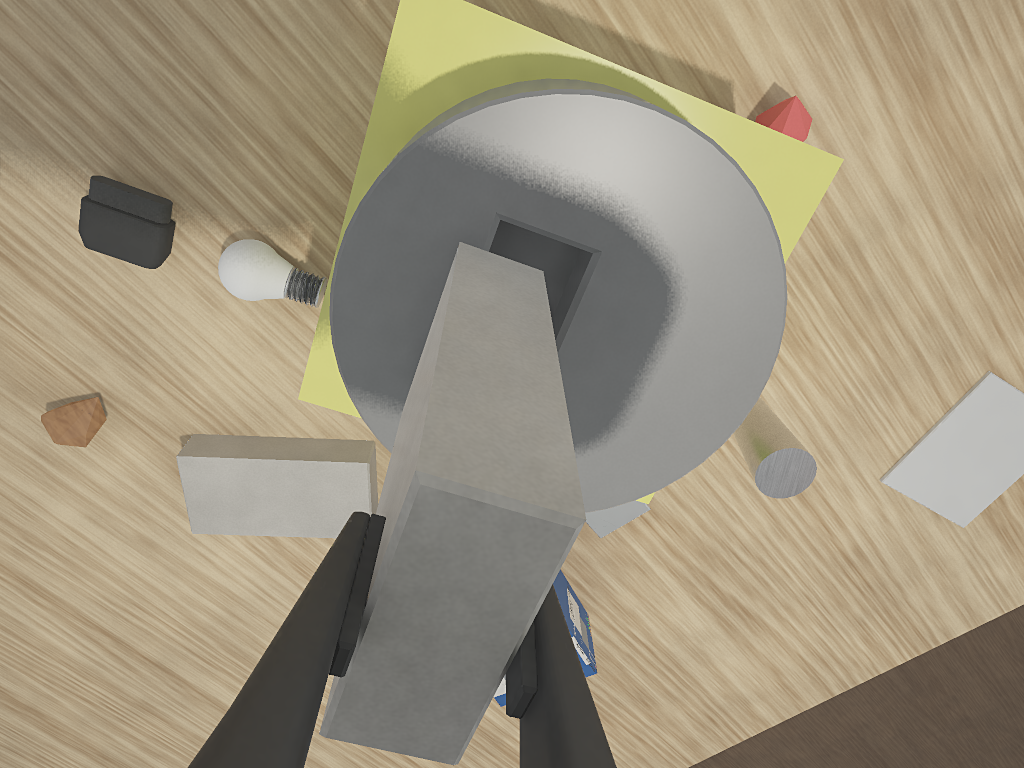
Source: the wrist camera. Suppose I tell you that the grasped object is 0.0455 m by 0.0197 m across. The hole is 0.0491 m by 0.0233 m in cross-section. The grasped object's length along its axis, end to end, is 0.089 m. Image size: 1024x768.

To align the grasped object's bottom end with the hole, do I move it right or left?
right
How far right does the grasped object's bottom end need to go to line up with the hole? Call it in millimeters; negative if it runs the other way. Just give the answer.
10
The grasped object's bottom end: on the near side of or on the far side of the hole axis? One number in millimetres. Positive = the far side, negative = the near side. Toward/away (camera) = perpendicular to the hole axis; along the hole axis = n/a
1
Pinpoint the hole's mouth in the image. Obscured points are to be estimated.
(510, 330)
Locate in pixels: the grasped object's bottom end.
(469, 343)
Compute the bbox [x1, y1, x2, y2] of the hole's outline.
[436, 221, 593, 425]
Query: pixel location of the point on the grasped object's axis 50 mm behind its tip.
(457, 462)
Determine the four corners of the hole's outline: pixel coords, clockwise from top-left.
(500, 221), (593, 255), (520, 425), (436, 399)
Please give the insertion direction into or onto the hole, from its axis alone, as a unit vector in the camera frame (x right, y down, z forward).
[-0.01, -0.46, 0.89]
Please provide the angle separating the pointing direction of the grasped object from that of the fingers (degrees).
0.2°
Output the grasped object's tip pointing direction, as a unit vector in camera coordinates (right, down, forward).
[-0.01, -0.46, 0.89]
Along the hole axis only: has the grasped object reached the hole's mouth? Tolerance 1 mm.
no
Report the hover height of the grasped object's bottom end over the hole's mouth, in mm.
7 mm
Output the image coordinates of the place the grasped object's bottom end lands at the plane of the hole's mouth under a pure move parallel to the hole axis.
(470, 331)
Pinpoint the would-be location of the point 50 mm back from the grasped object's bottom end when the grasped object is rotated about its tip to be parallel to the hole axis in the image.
(457, 461)
